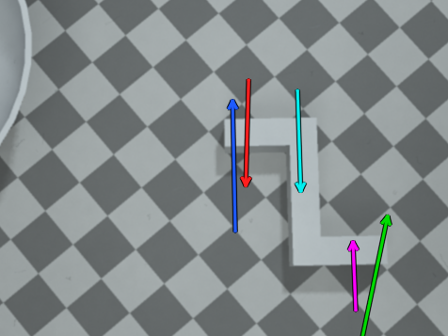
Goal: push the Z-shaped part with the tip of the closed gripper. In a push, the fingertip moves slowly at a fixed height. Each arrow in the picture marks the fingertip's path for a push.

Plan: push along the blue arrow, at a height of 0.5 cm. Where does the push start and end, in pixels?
From (235, 231) to (232, 100)

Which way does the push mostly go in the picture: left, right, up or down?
up

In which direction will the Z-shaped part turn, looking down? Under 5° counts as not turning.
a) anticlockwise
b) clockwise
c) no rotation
b
